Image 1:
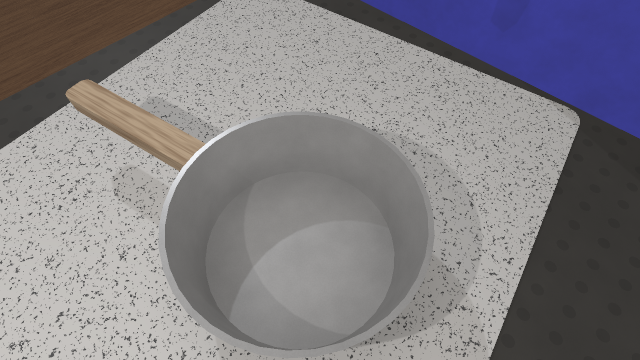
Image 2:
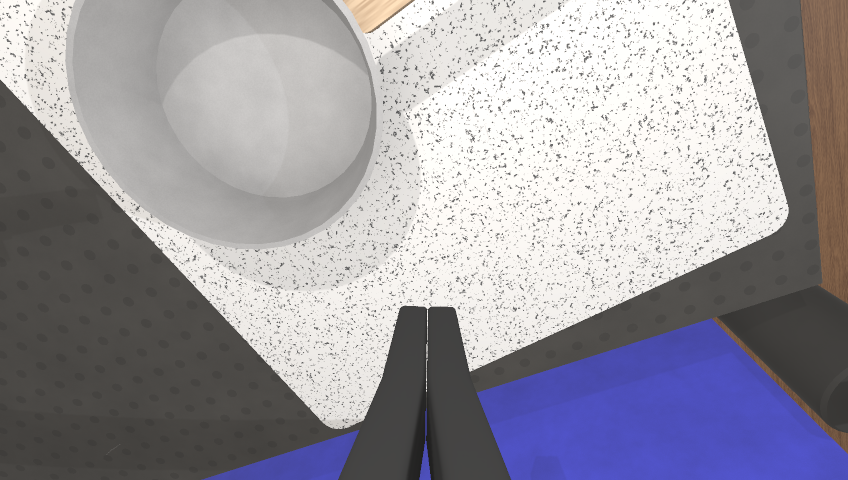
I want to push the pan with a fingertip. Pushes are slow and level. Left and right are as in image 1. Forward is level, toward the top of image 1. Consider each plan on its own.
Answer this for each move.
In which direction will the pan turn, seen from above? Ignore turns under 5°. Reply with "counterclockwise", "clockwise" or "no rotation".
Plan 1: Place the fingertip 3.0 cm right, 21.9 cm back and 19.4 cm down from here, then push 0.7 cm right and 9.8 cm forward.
counterclockwise
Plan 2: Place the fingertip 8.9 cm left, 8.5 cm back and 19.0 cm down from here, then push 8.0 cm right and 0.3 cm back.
clockwise
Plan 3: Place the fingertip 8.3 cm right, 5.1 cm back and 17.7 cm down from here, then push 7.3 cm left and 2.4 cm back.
counterclockwise
